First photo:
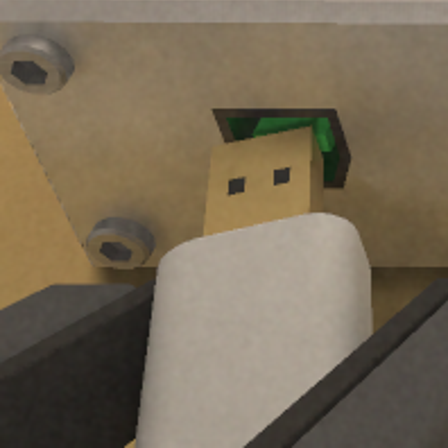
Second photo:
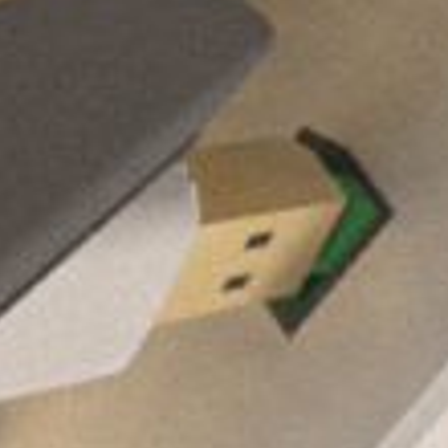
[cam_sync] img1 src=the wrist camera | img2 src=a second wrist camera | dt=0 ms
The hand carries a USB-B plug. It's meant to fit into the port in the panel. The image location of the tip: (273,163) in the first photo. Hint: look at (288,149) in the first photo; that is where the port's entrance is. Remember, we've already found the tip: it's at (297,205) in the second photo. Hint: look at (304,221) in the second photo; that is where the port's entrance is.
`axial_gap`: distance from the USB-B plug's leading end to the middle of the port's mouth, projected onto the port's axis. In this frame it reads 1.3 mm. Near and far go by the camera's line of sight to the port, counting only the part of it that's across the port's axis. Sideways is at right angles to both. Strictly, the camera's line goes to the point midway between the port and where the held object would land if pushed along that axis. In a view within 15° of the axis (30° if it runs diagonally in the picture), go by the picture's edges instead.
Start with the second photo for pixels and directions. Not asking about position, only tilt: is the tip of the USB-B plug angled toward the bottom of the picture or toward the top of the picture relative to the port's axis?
up
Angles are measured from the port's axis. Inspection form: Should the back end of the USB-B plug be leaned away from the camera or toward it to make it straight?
The back end should be leaned 12° toward the camera.
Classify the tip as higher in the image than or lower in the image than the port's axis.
higher
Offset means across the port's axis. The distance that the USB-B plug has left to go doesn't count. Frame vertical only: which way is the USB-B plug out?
Toward the top
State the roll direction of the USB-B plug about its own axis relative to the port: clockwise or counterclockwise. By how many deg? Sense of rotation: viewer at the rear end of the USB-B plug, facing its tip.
0 degrees
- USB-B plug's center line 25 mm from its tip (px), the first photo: (261,398)
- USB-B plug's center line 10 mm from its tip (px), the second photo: (159,230)
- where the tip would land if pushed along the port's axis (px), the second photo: (310,207)
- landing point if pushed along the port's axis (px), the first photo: (279,152)
